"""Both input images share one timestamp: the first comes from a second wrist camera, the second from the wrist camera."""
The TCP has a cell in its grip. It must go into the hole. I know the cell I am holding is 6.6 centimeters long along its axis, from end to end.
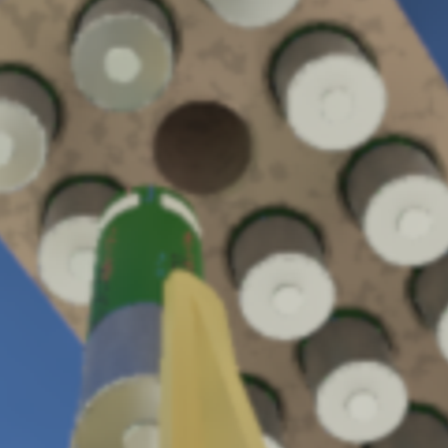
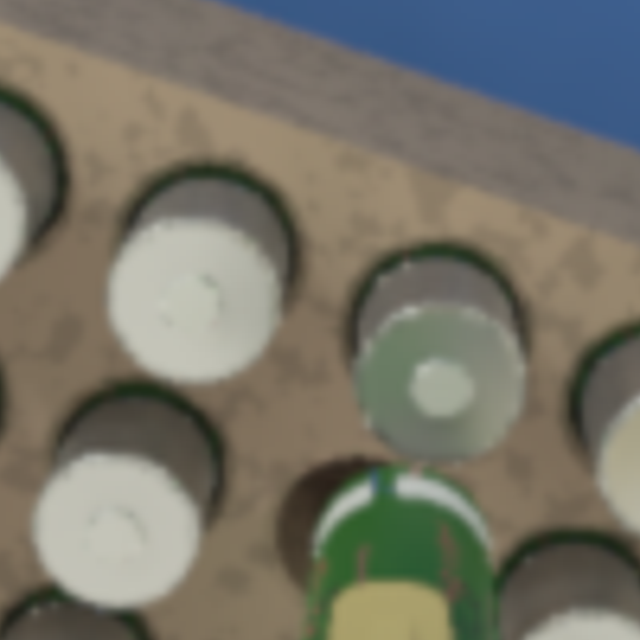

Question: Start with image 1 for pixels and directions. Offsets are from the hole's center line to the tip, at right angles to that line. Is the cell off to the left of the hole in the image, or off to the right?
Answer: It's off to the left.

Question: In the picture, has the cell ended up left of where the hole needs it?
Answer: Yes

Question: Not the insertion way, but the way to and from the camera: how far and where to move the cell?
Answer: 5 mm closer to the camera
